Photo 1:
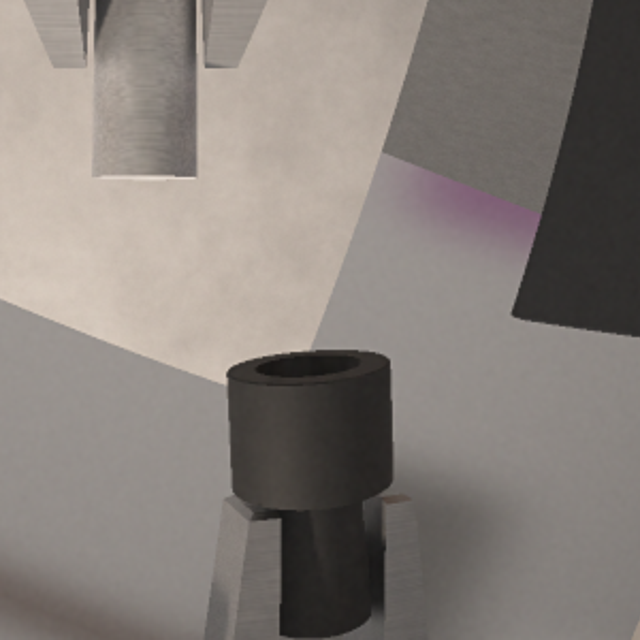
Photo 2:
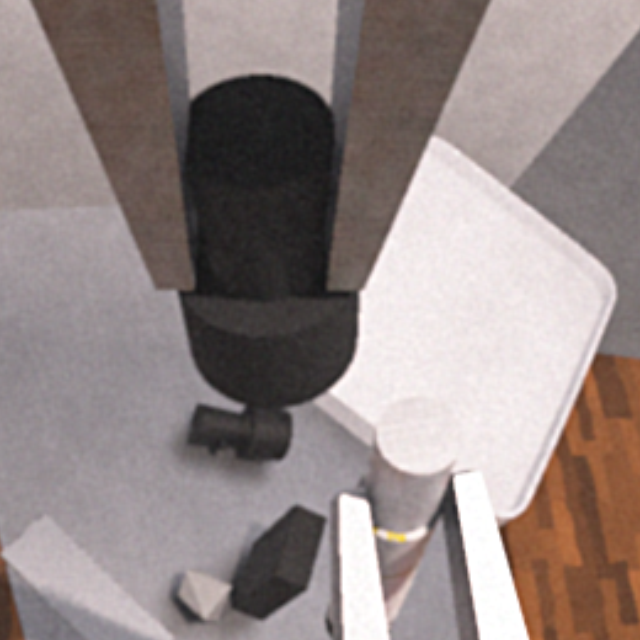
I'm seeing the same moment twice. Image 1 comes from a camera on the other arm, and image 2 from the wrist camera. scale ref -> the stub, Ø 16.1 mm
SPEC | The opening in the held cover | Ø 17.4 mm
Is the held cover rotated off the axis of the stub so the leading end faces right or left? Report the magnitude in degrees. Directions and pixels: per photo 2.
4° right
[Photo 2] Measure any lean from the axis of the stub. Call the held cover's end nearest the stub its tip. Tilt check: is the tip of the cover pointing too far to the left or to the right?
right
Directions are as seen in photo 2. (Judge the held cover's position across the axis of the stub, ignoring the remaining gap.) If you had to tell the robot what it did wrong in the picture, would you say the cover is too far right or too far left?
I'd say it's too far left.
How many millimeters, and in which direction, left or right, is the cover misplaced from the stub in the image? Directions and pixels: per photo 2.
27.0 mm, left
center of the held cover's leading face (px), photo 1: (308, 365)
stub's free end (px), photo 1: (144, 178)
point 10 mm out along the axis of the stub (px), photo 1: (144, 243)
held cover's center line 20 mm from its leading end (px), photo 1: (312, 479)
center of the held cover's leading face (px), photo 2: (273, 335)
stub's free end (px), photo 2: (419, 434)
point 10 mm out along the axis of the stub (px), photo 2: (427, 408)
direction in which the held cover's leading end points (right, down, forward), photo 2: [0.09, 0.65, 0.75]
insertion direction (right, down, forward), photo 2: [0.03, 0.65, 0.76]
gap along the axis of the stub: 30.7 mm
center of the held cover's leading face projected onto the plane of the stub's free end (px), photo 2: (271, 426)
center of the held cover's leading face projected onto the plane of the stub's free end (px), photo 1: (308, 178)
